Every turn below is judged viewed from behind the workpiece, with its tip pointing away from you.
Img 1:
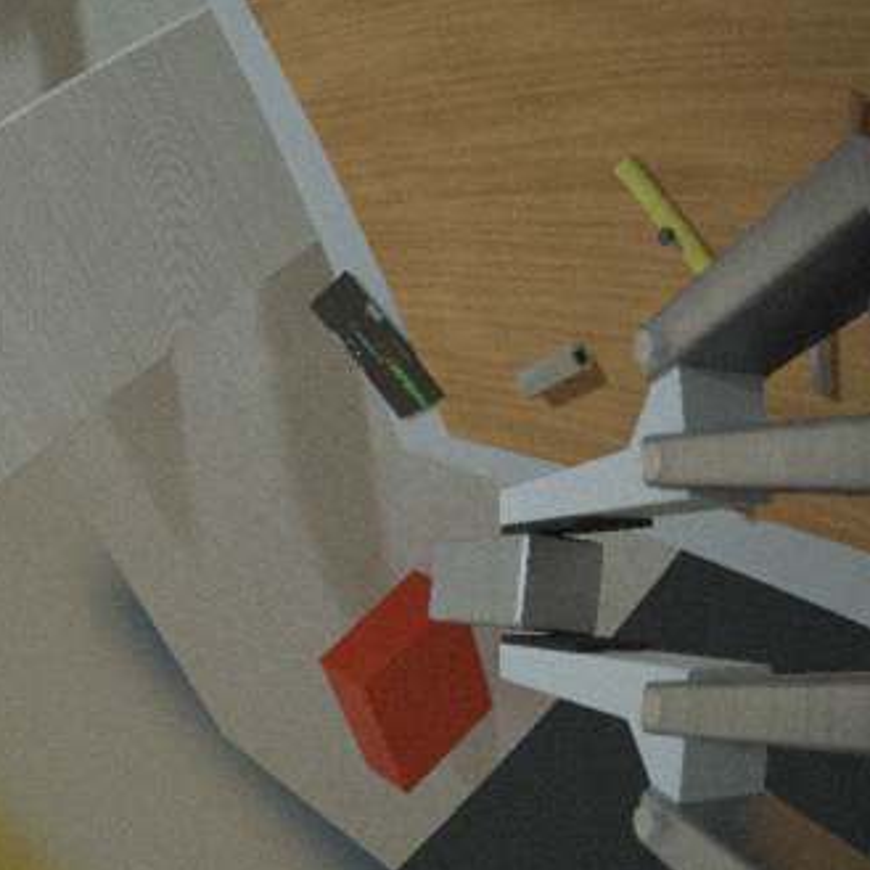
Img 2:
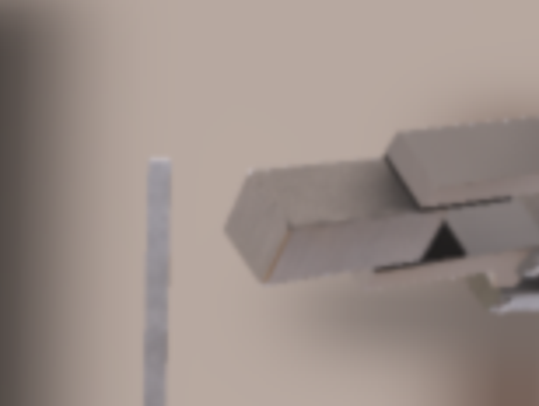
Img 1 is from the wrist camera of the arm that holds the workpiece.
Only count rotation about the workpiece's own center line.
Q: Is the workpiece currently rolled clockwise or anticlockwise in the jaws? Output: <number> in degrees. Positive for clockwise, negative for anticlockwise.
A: 6.4
